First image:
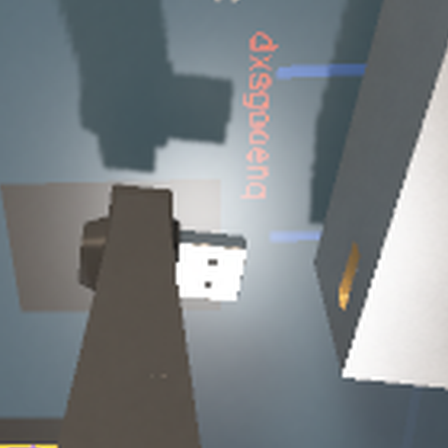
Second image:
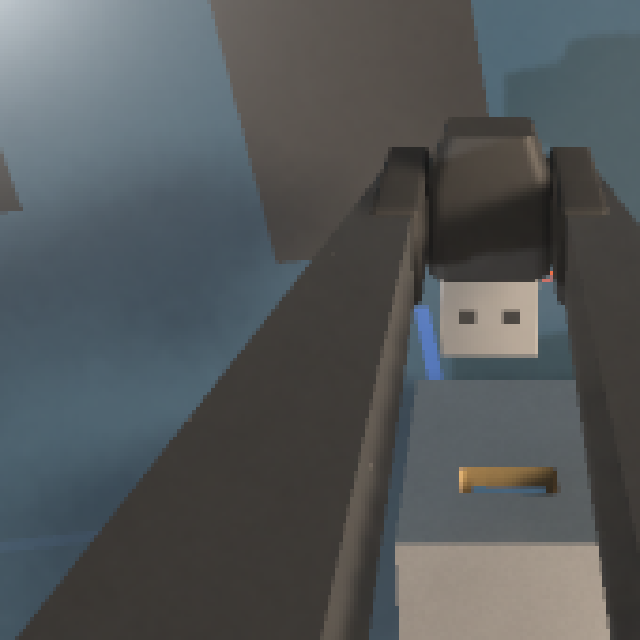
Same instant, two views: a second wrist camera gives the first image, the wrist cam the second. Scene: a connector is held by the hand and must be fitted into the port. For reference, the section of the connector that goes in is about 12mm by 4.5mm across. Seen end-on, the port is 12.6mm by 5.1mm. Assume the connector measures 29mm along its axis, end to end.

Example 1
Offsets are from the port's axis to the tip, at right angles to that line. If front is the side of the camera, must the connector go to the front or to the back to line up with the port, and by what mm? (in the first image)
To the front, 3 mm.

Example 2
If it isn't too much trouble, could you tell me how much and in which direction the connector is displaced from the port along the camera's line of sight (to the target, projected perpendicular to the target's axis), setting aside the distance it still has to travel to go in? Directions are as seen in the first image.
3 mm away from the camera
